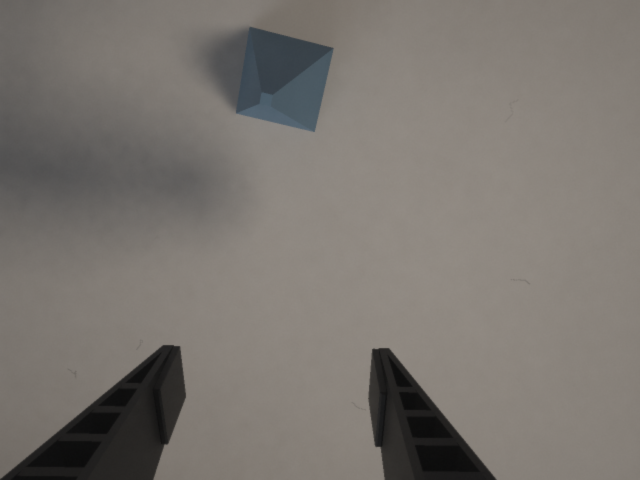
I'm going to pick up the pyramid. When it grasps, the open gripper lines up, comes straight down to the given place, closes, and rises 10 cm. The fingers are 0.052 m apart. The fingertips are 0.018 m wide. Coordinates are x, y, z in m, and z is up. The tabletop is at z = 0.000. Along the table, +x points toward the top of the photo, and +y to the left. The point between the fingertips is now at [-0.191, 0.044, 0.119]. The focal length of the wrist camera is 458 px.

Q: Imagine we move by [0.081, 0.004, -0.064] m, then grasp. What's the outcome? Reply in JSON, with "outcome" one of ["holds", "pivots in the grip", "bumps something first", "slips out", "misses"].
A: {"outcome": "holds"}

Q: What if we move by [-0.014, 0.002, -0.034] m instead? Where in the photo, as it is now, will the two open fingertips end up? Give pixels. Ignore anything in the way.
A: [208, 342] and [353, 344]
